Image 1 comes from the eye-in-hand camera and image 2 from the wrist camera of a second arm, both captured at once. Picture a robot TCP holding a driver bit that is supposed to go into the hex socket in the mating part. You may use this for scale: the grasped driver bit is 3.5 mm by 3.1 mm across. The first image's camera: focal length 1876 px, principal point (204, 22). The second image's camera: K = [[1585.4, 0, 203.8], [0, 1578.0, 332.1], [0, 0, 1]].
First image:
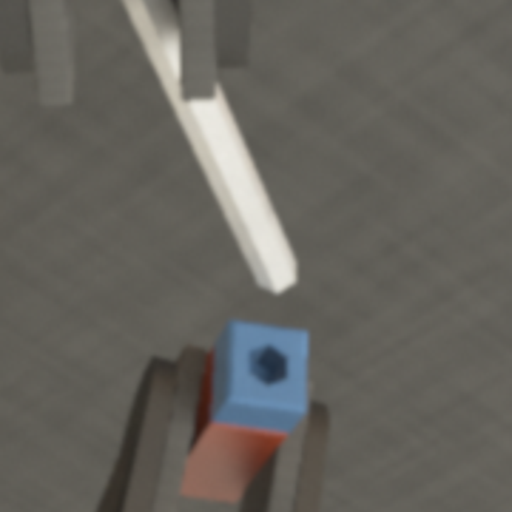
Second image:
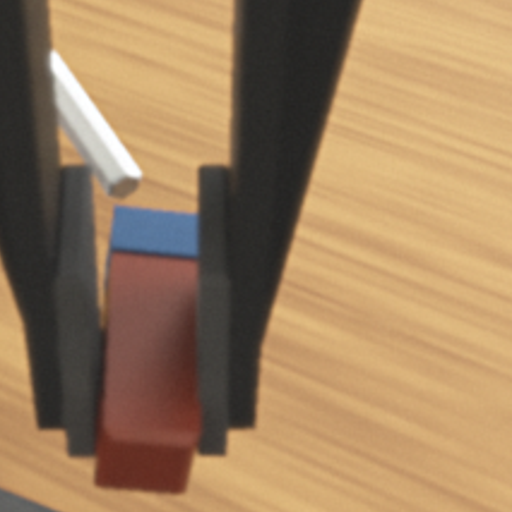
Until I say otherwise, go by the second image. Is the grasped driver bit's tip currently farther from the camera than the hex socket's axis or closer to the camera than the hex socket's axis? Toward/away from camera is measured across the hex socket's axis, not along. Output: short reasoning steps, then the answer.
The second image: tip at (125, 187), hex socket at (151, 237)
The first image: tip at (277, 274), hex socket at (268, 363)
Let g be the gap along the axis, d the offset away from the second image's camera, and s the offset to the right in the second image
s ≈ -2.4 mm
In the second image it looks 4.5 mm out along the axis: 0.71 g - 0.7 d - 0.01 s = 4.5
In the first image it looks 6.4 mm out along the axis: 0.48 g + 0.8 d + 0.37 s = 6.4
Solving: g = 9.6 mm, d = 3.3 mm
Answer: farther
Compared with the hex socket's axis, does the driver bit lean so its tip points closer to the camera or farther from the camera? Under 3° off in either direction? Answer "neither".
neither
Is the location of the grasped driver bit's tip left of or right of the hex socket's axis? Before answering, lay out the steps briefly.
Tip at (125, 187), hex socket at (151, 237)
Gap along the axis ≈ 9.6 mm
Pushed straight in, it lands at (122, 264)
Its miss has a component of 27.8 px left
Scale that way ≈ 11.8 px/mm
Offset = 27.8 / 11.8 = 2.4 mm
Answer: left
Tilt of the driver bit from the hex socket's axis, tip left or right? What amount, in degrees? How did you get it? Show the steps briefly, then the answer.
Tip at (125, 187)
10 mm back along its center line: (77, 117)
If it were straight, that would be at (128, 113)
The difference has a component of 51.1 px left
At about 10.74 px/mm, that's 51.1 / 10.74 = 4.8 mm
Its rear end leans asin(4.8 / 10) = 29° that way, so its tip points right
Answer: right, 29°
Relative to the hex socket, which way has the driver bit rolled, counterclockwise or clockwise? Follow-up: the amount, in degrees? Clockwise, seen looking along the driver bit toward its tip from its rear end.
counterclockwise, 2°
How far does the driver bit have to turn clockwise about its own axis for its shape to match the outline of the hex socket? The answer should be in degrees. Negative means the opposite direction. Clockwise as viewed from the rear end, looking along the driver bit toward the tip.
2
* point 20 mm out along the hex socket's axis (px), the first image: (339, 262)
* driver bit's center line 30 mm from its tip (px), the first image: (187, 76)
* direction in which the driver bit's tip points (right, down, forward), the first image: [0.24, 0.57, 0.78]
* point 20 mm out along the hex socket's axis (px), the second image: (154, 84)
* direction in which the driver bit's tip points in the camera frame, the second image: [0.48, 0.70, -0.53]
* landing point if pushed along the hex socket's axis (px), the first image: (247, 322)
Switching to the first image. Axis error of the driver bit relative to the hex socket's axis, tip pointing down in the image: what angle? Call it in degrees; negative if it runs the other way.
2
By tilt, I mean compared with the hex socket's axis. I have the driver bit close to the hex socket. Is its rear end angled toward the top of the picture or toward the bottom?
Top
